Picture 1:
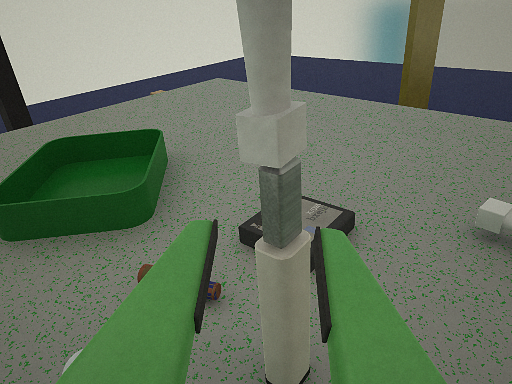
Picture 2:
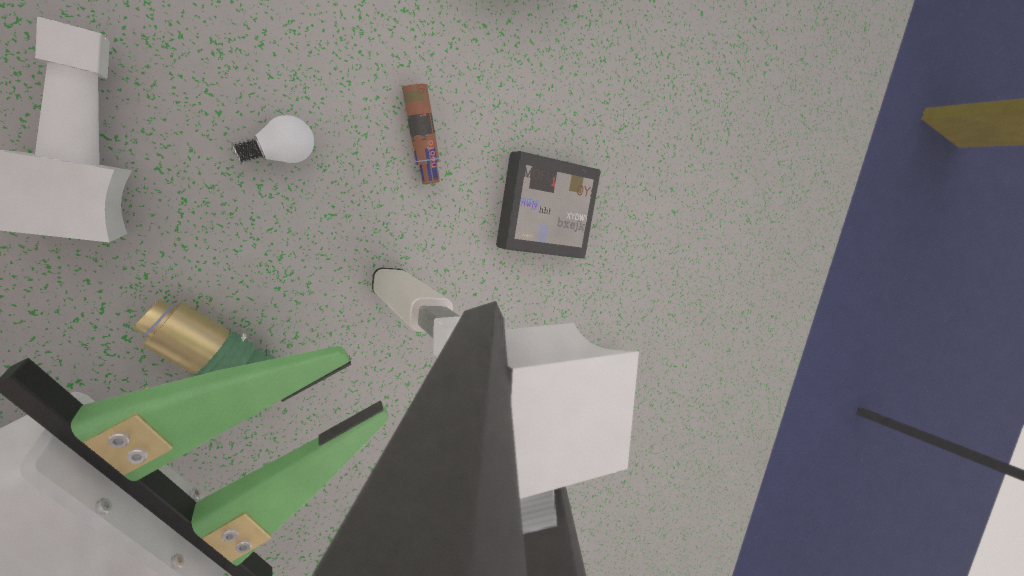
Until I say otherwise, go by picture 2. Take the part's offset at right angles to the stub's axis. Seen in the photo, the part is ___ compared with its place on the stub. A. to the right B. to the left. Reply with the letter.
B

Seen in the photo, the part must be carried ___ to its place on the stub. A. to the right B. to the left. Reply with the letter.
A

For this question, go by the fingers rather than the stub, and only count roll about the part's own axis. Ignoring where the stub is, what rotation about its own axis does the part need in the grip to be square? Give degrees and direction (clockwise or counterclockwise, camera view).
28° counterclockwise

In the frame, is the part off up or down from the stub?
up

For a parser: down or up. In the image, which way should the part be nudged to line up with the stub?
down

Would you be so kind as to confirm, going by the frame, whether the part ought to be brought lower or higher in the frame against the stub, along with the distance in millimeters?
Lower, 1.4 mm

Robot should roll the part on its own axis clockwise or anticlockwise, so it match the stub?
clockwise
